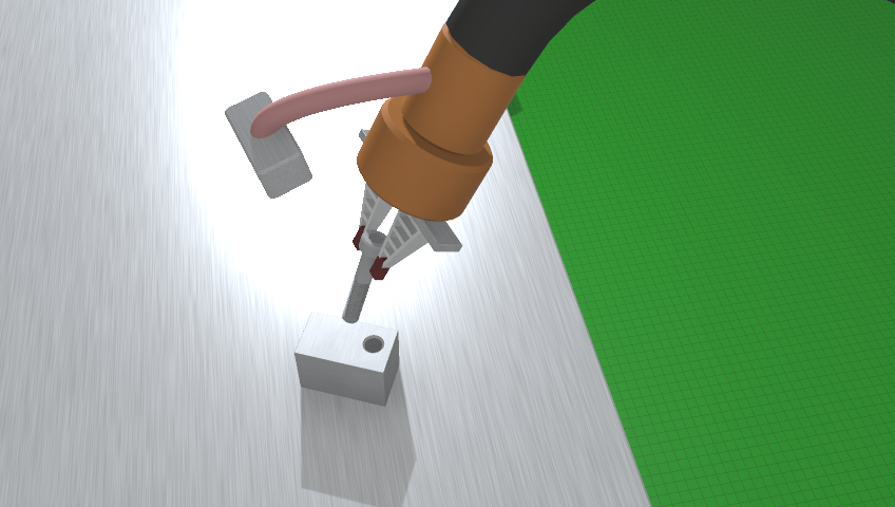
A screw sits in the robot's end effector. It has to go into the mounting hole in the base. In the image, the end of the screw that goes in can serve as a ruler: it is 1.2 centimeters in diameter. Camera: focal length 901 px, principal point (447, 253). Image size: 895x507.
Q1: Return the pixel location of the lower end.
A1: (350, 317)
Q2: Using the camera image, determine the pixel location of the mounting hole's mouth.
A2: (373, 344)
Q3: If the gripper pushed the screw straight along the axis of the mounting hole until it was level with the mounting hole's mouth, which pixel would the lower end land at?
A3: (353, 351)
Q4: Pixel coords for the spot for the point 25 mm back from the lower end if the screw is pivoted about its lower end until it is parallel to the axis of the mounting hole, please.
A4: (347, 295)
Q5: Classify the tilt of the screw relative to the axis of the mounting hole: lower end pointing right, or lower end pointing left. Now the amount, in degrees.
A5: 17 degrees left
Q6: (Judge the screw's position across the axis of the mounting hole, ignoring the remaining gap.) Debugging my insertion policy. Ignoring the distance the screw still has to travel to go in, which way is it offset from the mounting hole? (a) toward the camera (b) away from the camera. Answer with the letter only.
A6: a
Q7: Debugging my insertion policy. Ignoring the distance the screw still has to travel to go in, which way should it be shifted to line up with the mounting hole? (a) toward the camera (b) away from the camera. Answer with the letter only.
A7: b
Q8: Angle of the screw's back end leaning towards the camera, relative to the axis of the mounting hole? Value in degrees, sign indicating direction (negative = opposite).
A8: -8
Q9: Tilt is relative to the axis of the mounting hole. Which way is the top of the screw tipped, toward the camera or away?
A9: away
